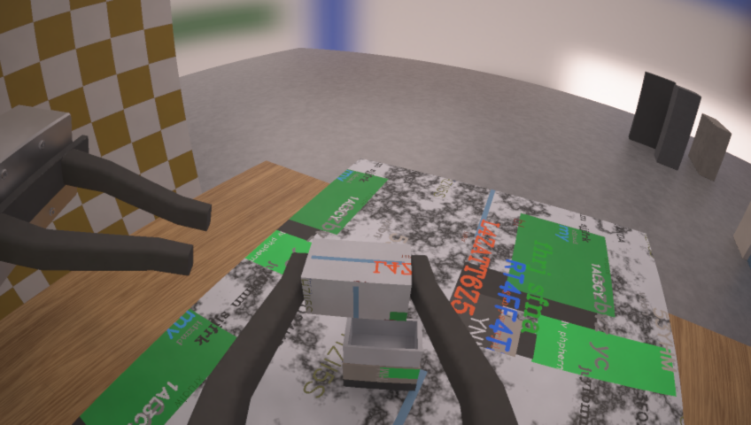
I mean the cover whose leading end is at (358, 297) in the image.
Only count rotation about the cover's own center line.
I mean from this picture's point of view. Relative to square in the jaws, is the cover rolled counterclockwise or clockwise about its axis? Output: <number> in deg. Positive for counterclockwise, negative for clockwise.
-4.1
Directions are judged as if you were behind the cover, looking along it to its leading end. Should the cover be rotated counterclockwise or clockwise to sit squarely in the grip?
Counterclockwise
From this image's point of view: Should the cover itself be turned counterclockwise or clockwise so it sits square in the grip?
Counterclockwise
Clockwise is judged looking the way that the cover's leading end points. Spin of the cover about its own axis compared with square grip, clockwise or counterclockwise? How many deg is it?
4.1 deg clockwise
